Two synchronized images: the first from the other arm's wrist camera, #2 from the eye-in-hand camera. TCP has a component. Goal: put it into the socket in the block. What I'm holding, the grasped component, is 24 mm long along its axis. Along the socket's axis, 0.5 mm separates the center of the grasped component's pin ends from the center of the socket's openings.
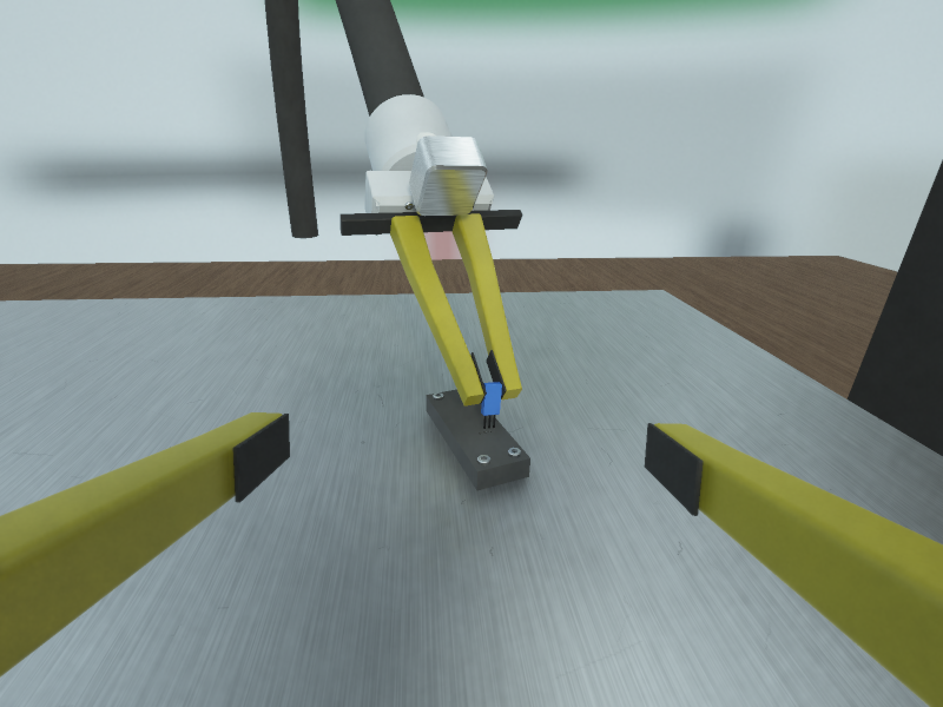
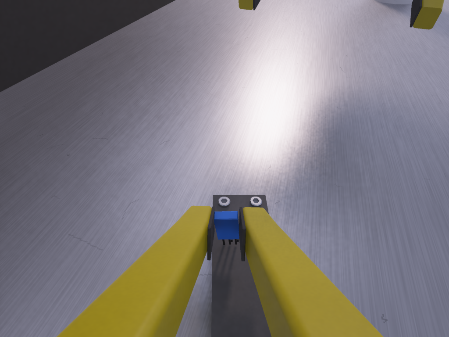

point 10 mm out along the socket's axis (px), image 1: (485, 414)
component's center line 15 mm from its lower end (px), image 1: (491, 399)
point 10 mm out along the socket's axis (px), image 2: (238, 226)
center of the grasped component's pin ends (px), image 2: (230, 243)
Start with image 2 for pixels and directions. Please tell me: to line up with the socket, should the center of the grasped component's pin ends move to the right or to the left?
right
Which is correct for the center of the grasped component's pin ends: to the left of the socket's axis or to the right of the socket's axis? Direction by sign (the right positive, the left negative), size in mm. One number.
-3
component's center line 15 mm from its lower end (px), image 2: (227, 226)
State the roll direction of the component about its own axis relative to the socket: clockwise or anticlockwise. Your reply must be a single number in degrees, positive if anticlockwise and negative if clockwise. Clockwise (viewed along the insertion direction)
-3
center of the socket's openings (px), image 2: (237, 240)
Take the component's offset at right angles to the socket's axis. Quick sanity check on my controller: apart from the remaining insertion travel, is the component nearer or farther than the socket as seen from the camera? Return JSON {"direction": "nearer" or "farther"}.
{"direction": "nearer"}
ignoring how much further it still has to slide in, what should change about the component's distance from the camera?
make it farther
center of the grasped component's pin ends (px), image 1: (489, 428)
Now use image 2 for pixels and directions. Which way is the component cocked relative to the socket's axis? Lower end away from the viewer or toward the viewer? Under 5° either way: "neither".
away
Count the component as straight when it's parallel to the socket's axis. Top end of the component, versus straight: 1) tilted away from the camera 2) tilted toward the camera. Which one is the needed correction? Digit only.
1
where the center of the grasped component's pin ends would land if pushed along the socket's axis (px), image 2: (230, 244)
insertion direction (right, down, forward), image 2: [-0.02, 0.74, 0.67]
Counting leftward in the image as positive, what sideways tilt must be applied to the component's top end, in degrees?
-5°
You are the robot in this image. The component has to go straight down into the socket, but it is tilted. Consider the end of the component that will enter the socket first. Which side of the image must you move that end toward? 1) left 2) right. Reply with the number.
1
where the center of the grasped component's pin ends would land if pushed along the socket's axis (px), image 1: (489, 428)
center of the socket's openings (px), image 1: (484, 432)
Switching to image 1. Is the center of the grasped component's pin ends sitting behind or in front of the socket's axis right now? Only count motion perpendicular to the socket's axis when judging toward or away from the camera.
behind
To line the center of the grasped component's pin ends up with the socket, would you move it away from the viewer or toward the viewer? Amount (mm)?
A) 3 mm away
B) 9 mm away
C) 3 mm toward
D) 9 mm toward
C
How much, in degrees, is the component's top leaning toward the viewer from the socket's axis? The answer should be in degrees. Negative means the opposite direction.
-10
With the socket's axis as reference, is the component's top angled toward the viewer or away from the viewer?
away
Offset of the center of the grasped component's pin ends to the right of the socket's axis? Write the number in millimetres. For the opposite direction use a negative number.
2
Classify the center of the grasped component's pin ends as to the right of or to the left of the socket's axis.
right
